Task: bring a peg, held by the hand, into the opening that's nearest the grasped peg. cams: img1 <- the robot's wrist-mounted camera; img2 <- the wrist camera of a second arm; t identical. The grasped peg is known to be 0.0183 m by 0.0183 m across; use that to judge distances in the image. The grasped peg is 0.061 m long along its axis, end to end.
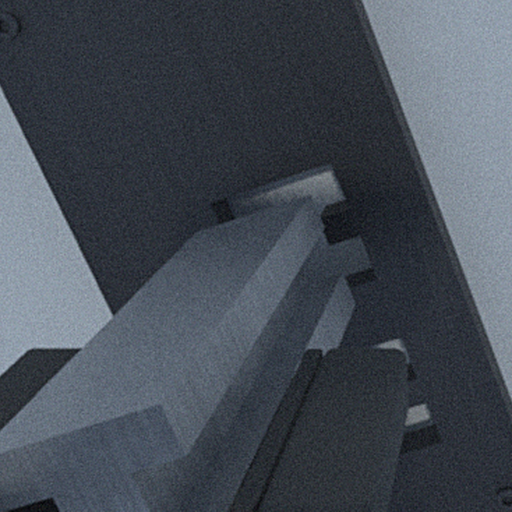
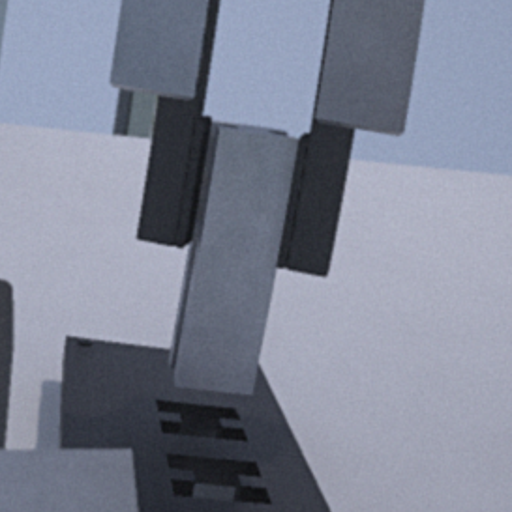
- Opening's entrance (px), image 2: (200, 420)
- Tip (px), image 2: (209, 377)
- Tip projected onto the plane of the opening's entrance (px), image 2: (200, 420)
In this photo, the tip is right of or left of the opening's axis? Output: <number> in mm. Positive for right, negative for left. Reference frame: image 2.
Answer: 0.0
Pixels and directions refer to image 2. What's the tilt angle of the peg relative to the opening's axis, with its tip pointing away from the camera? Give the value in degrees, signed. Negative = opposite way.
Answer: -0.4
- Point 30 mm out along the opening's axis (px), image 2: (222, 305)
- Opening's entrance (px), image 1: (294, 241)
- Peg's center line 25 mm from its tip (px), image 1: (228, 341)
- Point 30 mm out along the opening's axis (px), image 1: (243, 320)
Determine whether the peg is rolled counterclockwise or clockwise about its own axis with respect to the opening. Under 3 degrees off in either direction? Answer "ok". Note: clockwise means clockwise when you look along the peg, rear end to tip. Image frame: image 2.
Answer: ok
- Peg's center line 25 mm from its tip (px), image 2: (227, 278)
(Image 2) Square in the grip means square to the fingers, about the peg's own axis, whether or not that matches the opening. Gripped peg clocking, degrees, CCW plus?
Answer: +18.4°
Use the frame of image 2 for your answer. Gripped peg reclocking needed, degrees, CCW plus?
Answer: -18.4°
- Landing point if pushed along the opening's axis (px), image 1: (294, 241)
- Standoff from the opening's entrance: 11.5 mm
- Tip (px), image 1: (277, 268)
